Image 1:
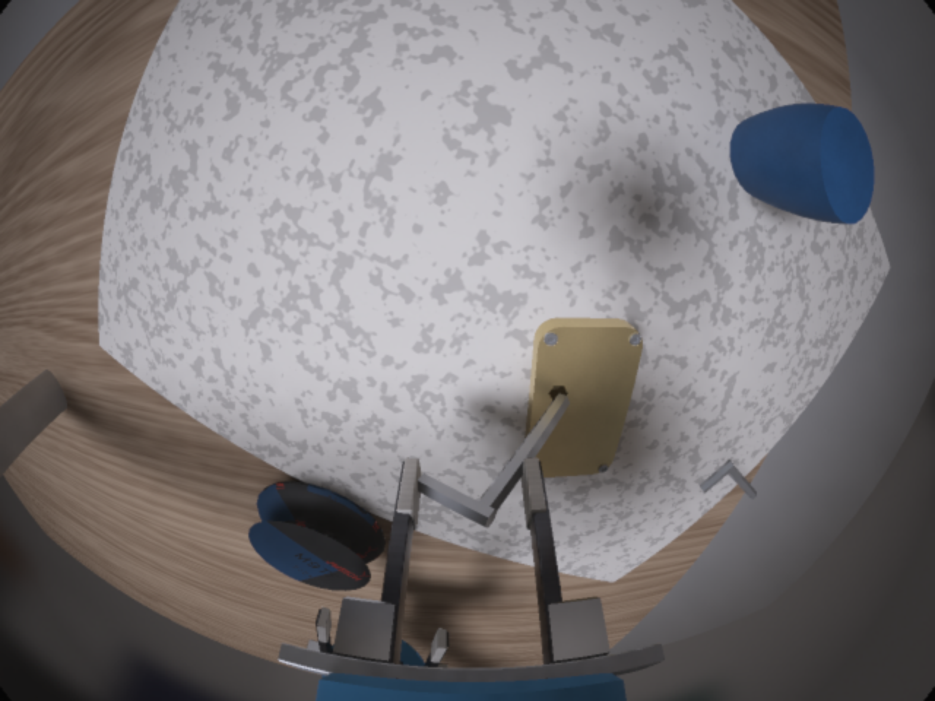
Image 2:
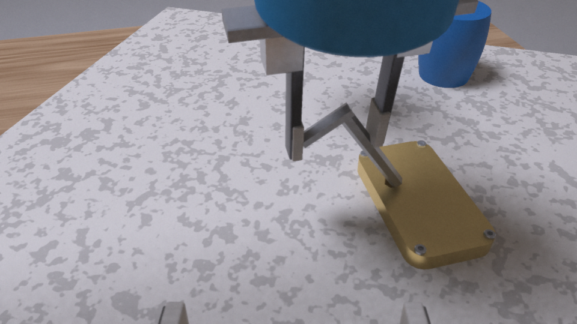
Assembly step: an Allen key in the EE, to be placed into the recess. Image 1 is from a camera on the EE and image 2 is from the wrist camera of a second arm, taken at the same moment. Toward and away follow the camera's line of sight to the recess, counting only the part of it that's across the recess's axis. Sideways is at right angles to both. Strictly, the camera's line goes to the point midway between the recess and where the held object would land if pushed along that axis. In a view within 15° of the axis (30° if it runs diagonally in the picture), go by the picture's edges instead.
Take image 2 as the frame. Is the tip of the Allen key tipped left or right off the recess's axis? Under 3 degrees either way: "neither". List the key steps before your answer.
Tip at (396, 181)
50 mm back along its center line: (363, 139)
If it were straight, that would be at (410, 115)
The difference has a component of 40.6 px left
At about 1.88 px/mm, that's 40.6 / 1.88 = 21.6 mm
Its rear end leans asin(21.6 / 50) = 26° that way, so its tip points right
Answer: right
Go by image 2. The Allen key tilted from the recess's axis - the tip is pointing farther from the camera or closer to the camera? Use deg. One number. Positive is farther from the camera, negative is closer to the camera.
+22
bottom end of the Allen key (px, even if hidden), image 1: (562, 400)
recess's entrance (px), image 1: (558, 393)
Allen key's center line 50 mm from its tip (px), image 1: (515, 468)
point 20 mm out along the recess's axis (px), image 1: (567, 418)
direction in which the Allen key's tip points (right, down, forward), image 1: [0.55, -0.43, 0.72]
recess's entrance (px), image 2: (391, 182)
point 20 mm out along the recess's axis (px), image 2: (396, 158)
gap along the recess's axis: 2.1 mm
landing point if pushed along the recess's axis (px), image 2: (396, 184)
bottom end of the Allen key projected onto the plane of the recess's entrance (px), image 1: (561, 397)
